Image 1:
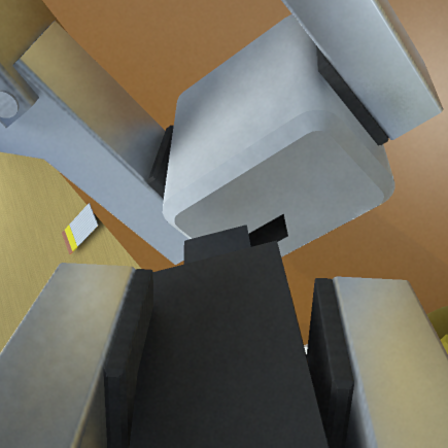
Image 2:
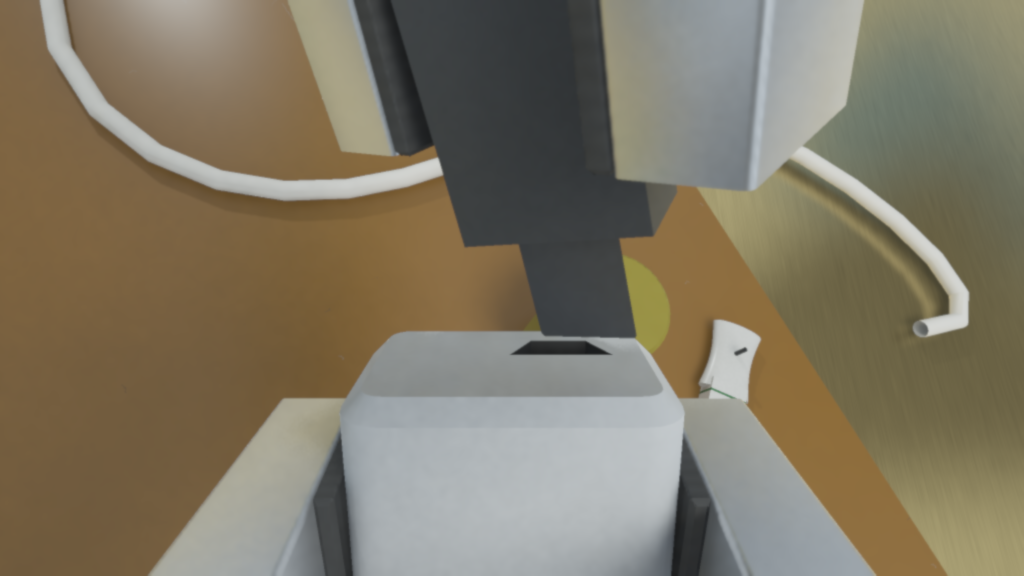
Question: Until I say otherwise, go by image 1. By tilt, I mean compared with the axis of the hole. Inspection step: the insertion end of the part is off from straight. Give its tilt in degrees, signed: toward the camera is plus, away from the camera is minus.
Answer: -17°
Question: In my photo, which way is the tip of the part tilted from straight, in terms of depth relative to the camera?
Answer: Away from the camera
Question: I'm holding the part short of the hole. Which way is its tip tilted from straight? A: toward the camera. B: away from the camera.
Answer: B
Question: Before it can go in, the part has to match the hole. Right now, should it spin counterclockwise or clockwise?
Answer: counterclockwise
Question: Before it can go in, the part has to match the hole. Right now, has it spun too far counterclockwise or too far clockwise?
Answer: clockwise
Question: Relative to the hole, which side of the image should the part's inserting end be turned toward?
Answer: Right
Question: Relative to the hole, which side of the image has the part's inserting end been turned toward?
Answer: Left
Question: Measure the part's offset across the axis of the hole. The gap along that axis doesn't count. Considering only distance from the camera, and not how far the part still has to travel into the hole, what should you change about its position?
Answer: Move it farther from the camera
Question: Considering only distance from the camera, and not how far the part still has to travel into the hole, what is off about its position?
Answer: It is too close to the camera
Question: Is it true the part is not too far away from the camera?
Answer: Yes
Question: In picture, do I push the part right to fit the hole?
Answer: Yes
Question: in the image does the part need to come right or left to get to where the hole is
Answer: right
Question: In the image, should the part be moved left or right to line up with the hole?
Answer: Right
